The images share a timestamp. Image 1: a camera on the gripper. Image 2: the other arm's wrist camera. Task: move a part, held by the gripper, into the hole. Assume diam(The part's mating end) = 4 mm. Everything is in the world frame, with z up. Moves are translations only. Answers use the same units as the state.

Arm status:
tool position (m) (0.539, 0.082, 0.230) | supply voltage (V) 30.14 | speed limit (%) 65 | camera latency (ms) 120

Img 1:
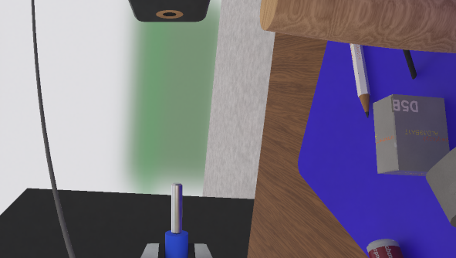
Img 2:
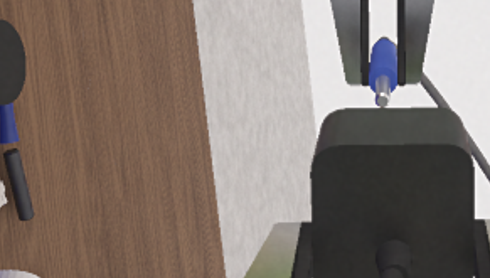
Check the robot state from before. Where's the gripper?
(0.539, 0.082, 0.230)
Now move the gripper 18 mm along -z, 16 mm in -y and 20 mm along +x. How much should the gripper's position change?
(0.020, -0.016, -0.018)
